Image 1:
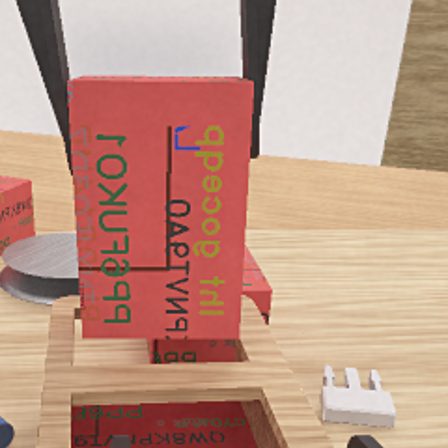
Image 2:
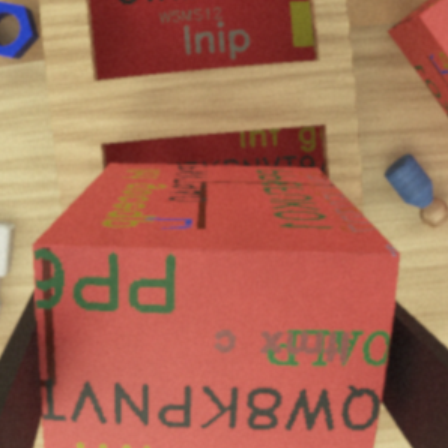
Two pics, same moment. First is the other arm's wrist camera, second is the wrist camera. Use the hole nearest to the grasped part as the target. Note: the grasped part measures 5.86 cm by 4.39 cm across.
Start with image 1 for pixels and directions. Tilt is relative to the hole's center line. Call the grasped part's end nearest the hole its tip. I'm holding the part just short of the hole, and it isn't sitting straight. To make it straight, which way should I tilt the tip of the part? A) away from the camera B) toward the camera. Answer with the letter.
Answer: A

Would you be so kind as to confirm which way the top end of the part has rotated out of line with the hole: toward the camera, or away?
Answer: Away

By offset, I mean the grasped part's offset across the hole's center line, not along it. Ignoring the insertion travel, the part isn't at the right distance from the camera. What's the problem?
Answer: It's too far from the camera.

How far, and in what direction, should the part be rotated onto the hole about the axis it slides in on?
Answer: 6 degrees counterclockwise

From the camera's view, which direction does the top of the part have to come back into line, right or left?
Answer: Right

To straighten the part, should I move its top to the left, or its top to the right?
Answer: Top to the right

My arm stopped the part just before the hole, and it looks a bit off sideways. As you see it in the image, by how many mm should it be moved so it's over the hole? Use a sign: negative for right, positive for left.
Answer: +2.0 mm

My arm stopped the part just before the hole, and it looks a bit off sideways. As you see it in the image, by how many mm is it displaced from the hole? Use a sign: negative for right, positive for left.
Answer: -2.0 mm
